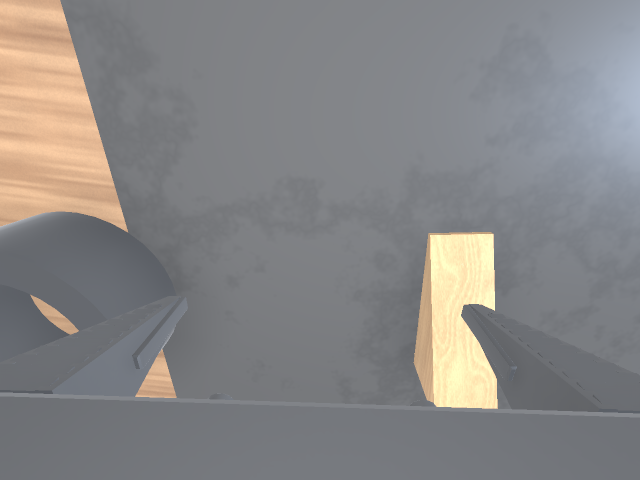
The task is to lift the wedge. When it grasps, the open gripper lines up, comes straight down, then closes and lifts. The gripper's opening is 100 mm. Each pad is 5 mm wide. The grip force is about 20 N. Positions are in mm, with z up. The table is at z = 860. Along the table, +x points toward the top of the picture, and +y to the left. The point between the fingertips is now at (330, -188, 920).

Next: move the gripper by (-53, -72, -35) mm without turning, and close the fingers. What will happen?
It's held firmly, and lifts cleanly.
